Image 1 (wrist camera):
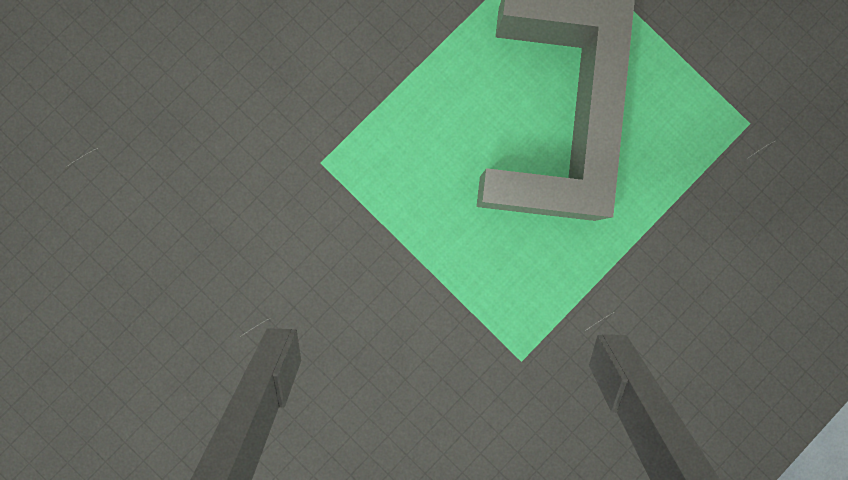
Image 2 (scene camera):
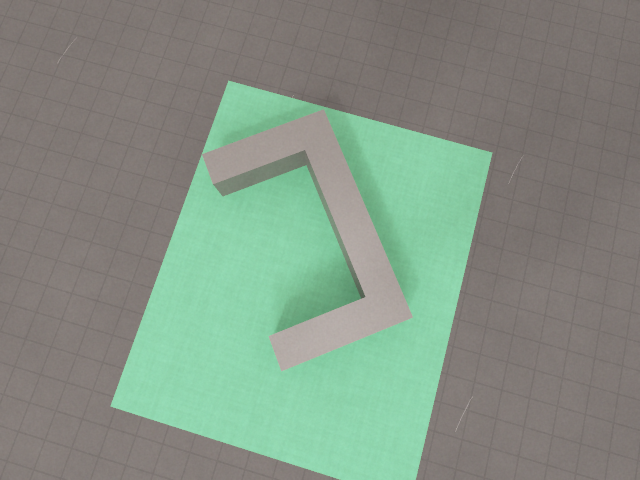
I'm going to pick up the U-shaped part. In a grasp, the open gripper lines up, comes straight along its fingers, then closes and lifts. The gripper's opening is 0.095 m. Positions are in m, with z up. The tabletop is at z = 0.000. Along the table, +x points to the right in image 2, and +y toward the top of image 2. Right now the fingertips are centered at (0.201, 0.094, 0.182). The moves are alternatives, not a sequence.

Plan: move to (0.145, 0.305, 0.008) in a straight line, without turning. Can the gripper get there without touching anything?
No.

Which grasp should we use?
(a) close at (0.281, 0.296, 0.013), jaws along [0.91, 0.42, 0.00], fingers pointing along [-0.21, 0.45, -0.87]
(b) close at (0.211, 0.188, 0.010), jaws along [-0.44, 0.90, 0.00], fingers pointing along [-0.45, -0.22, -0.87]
(b)

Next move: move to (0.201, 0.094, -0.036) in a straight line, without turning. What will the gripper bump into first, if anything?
The table

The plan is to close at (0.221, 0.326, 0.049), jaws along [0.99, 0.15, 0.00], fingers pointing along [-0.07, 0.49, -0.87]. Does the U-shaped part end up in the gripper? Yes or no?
No

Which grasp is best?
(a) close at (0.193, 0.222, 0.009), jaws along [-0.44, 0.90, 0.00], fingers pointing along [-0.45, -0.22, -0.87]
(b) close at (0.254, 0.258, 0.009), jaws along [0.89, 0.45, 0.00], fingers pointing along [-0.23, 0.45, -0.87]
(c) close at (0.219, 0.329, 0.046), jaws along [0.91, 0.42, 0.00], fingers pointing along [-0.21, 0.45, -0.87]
(b)

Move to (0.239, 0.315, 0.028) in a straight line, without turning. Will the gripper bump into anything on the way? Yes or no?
No

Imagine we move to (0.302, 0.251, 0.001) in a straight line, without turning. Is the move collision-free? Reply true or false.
false
